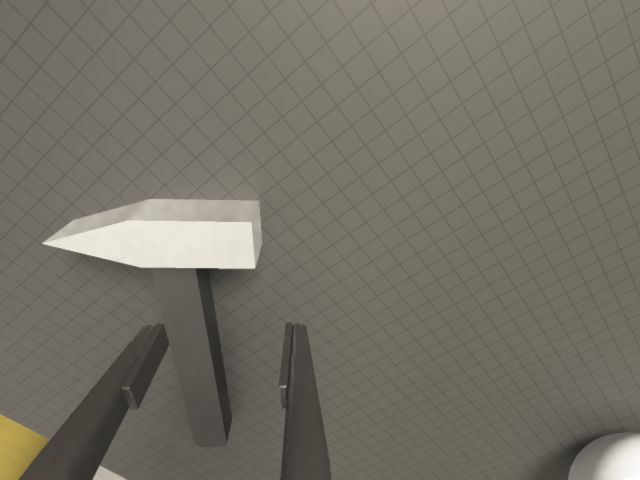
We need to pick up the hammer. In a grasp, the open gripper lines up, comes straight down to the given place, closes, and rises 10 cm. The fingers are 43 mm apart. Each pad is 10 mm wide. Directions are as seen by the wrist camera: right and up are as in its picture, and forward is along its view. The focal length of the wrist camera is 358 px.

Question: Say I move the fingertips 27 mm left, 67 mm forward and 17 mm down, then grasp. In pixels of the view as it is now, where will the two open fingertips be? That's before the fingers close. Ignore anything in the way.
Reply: (169, 333) and (248, 332)

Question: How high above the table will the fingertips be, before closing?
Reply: 17 mm

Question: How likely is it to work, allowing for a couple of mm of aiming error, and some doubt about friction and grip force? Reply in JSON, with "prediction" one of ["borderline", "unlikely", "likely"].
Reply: {"prediction": "borderline"}
